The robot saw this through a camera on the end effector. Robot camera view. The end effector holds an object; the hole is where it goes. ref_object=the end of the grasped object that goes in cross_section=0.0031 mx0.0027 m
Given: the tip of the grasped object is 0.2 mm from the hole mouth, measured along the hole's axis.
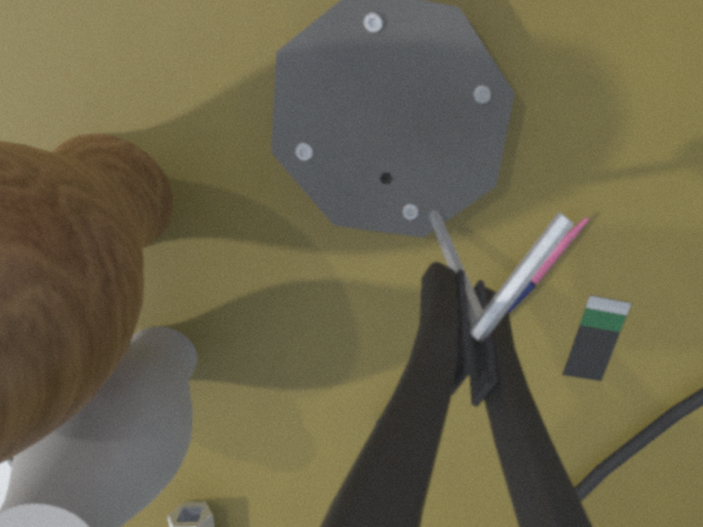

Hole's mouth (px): [386, 178]
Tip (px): [434, 215]
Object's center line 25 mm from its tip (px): [447, 247]
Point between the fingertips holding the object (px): [464, 285]
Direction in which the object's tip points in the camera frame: [-0.17, -0.40, 0.90]
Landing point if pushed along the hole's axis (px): [434, 214]
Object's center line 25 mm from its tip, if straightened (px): [440, 249]
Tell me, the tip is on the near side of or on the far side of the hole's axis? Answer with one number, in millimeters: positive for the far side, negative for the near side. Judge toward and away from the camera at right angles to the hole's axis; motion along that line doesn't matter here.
10.4
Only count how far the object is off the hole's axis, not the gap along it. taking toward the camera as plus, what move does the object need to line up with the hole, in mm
+10.4 mm
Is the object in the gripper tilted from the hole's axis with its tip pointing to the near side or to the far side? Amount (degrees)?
1° to the far side
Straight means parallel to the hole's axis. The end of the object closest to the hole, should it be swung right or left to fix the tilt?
It should be swung right.
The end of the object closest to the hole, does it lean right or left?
It leans left.
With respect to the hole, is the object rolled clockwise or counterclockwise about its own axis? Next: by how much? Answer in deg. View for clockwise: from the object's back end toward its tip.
4° clockwise
